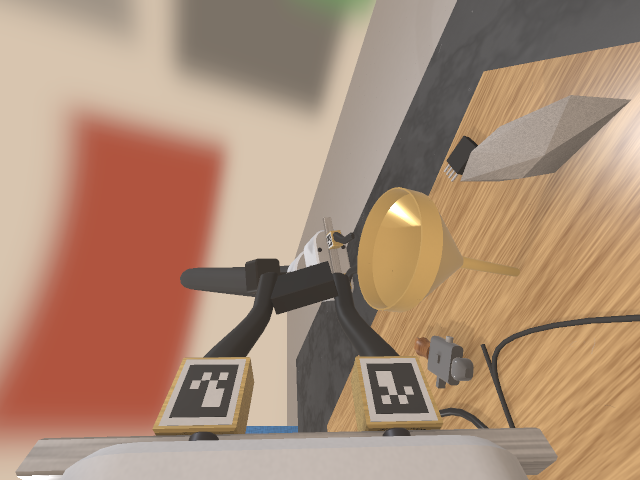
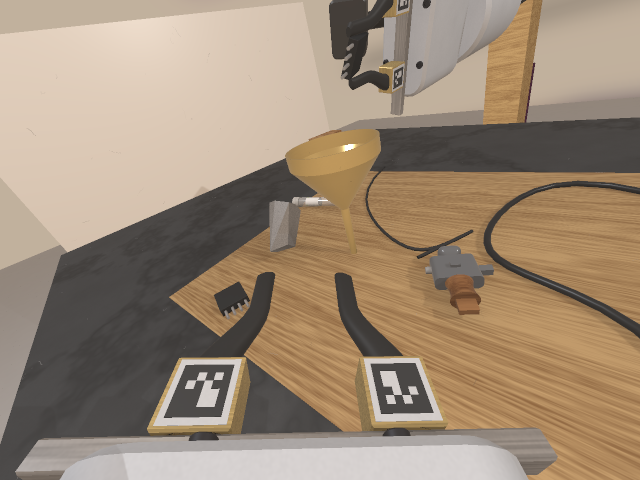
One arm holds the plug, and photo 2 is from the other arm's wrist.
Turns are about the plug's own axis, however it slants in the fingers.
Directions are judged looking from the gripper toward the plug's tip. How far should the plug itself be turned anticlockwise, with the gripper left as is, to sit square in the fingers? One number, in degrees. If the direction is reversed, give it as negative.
-18

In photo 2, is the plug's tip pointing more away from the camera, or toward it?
toward

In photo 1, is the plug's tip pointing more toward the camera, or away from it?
away
